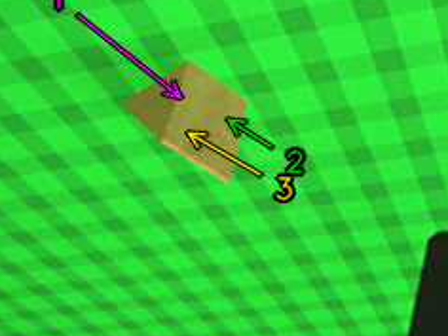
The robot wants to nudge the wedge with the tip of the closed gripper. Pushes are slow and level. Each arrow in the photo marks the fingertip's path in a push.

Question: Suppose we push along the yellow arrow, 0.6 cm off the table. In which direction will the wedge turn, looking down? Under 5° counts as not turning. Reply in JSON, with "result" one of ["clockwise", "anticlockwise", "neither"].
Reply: {"result": "clockwise"}
